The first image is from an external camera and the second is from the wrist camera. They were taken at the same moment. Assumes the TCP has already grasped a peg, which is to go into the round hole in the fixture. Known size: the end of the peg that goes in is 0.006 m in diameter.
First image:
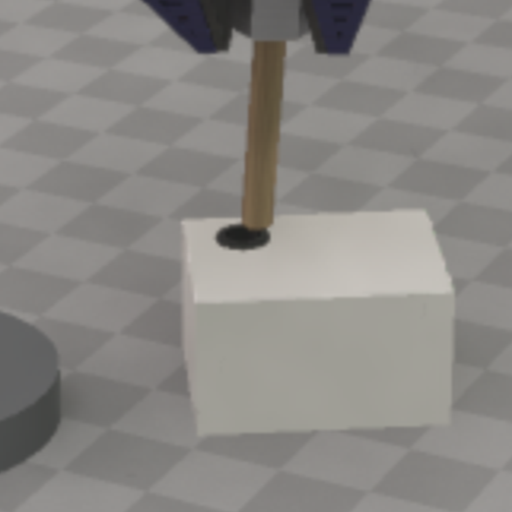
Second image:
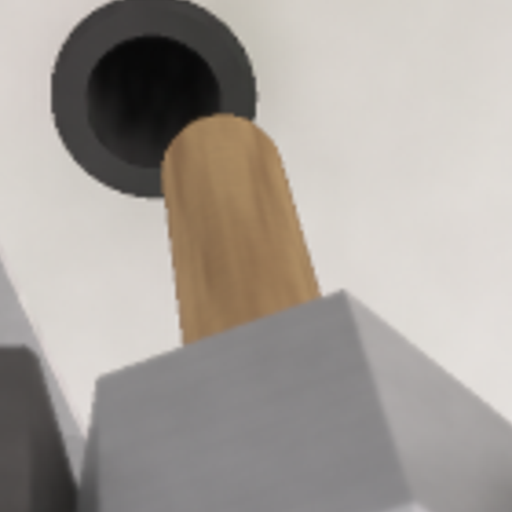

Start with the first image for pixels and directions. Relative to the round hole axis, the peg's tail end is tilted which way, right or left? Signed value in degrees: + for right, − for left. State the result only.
4
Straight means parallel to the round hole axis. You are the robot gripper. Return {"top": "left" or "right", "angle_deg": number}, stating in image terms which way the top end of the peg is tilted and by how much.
{"top": "right", "angle_deg": 4}
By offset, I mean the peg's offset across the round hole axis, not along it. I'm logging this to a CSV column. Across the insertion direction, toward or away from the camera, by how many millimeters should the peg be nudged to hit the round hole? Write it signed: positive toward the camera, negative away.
-3.3
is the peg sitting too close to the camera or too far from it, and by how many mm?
too close to the camera, 3.3 mm
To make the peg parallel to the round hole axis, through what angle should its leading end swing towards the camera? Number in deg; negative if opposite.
0
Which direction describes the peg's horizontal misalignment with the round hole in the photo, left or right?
Right
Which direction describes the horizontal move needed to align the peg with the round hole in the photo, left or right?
Left
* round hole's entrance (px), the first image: [242, 233]
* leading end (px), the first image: [256, 224]
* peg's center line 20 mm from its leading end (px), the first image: [263, 125]
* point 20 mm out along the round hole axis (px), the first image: [242, 136]
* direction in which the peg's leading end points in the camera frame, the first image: [-0.04, 0.88, 0.48]
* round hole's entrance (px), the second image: [153, 102]
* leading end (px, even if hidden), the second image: [222, 172]
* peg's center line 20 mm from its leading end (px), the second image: [251, 315]
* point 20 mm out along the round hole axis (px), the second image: [140, 239]
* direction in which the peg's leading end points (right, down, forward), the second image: [-0.12, -0.45, 0.88]
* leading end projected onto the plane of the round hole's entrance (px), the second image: [222, 150]
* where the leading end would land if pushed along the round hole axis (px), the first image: [256, 241]
